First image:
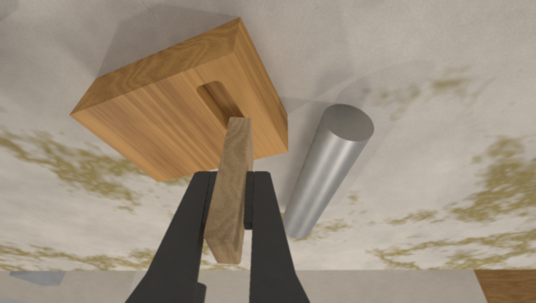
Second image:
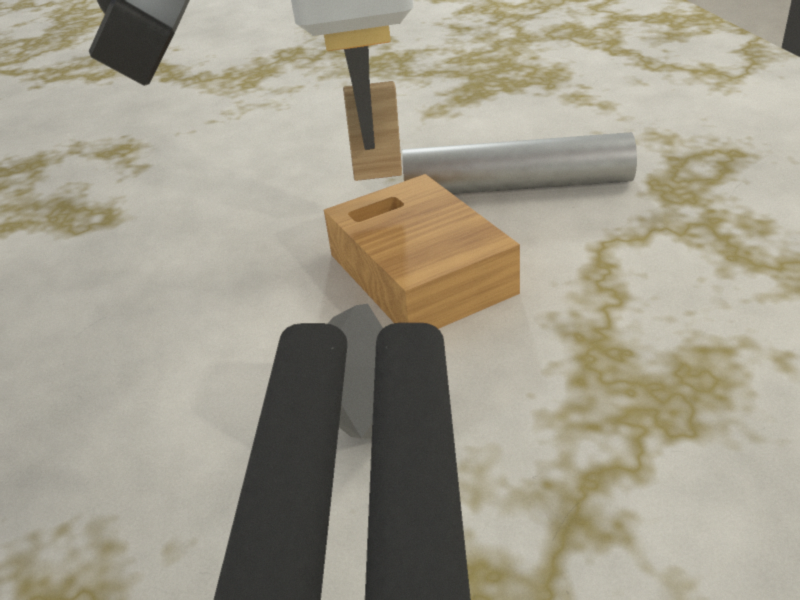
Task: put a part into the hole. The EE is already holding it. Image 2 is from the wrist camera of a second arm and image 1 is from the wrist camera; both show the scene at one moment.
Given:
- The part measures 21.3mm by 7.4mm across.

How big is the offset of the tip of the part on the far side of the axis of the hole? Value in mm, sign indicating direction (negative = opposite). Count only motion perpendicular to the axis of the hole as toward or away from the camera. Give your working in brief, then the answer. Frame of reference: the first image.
The first image: tip at x=243, y=137, hole at x=223, y=108
The second image: tip at x=377, y=174, hole at x=376, y=209
Let g be the gap along the axis, d the offset away from the first image's camera, and s the offset to the right in the first image
s ≈ 8.6 mm
In the first image it looks 8.6 mm out along the axis: 0.68 g + 0.73 d - 0.04 s = 8.6
In the second image it looks 14.8 mm out along the axis: 0.86 g - 0.09 d + 0.49 s = 14.8
Solving: g = 12.4 mm, d = 0.7 mm
So: 0.7
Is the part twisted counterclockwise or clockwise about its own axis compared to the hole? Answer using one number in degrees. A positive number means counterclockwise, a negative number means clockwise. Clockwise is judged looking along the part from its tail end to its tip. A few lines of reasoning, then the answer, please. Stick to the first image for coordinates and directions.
Across its tip, its midline runs from x=234, y=136 to x=251, y=137
Matched to the hole, that would run from x=235, y=139 to x=250, y=135
So it's rolled about 23° clockwise
So: -23
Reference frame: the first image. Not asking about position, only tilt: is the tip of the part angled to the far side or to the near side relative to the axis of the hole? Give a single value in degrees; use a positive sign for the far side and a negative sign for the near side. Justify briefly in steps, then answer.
Tip at x=243, y=137
30 mm back along its center line: x=230, y=214
If it were straight, that would be at x=233, y=214
The difference has a component of 1.2 px to the far side
At about 1.54 px/mm, that's 1.2 / 1.54 = 0.8 mm
Its tail end leans asin(0.8 / 30) = 2° that way, so its tip points to the near side
So: -2
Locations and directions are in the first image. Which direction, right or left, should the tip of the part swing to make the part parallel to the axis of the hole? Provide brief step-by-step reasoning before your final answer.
Tip at x=243, y=137
30 mm back along its center line: x=230, y=214
If it were straight, that would be at x=233, y=214
The difference has a component of 3.4 px left
At about 3.47 px/mm, that's 3.4 / 3.47 = 1.0 mm
Its tail end leans asin(1.0 / 30) = 2° that way, so its tip points right
So: Left
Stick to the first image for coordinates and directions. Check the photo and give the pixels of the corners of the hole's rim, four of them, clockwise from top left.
x=193, y=88, x=219, y=78, x=250, y=126, x=227, y=132
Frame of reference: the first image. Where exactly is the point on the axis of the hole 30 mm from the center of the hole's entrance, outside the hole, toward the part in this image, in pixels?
x=210, y=173
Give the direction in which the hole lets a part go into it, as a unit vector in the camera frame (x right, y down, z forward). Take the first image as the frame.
[0.03, -0.77, 0.63]
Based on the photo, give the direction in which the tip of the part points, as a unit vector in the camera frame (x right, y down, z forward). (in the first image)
[0.07, -0.78, 0.62]
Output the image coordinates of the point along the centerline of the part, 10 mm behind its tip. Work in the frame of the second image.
x=375, y=154
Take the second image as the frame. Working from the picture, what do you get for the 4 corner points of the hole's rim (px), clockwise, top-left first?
x=346, y=212, x=394, y=195, x=406, y=205, x=356, y=223
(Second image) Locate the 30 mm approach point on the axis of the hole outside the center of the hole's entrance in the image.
x=368, y=146
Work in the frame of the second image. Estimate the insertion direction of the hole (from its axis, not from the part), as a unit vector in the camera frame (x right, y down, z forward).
[0.09, 0.79, 0.60]
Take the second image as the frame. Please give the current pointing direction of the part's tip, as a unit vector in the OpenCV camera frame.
[0.07, 0.77, 0.63]
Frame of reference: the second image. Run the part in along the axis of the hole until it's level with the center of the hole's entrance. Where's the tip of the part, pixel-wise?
x=380, y=199
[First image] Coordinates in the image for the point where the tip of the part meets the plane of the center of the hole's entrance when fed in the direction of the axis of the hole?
x=245, y=114
